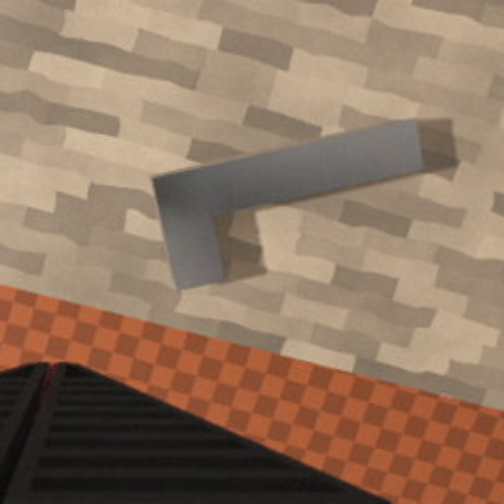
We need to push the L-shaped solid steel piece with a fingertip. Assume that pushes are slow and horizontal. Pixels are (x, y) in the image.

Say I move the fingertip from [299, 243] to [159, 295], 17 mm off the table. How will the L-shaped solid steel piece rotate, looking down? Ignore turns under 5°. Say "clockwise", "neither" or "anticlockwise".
clockwise
